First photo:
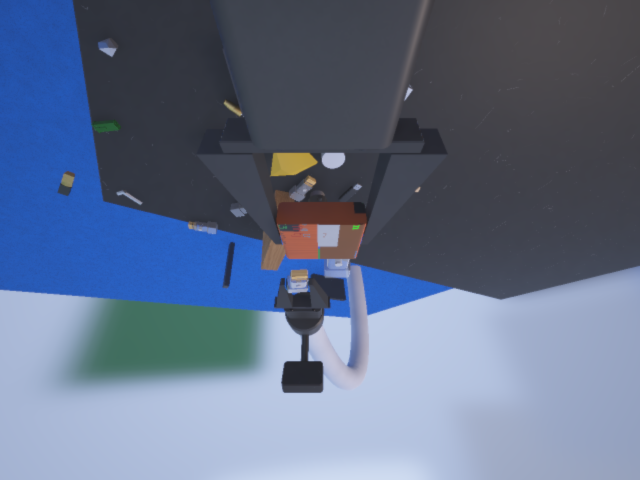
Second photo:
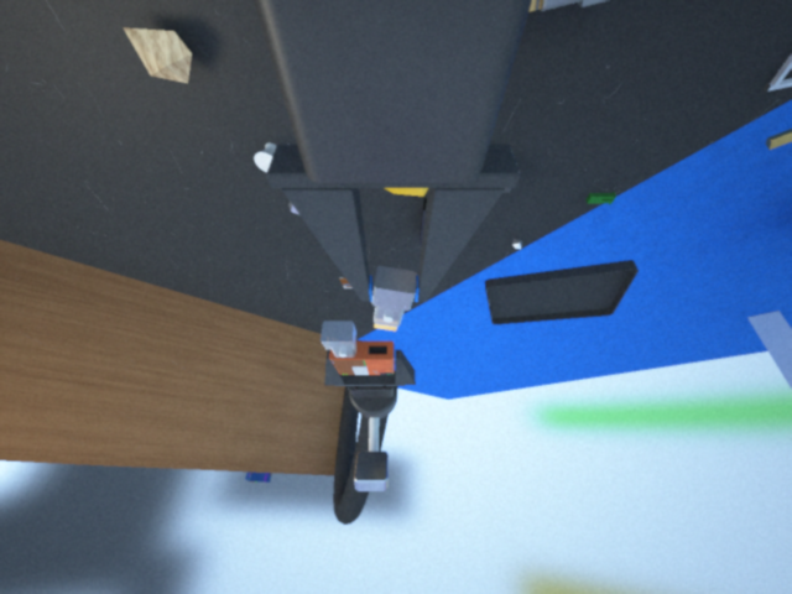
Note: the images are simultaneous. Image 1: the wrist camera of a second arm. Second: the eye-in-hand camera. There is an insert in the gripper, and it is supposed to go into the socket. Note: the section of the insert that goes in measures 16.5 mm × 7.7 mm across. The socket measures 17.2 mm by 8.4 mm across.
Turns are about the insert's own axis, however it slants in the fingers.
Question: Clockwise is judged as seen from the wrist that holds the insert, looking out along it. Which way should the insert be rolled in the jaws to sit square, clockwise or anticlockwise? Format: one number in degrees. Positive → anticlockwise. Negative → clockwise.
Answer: 6

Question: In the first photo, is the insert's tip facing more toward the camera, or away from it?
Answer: toward
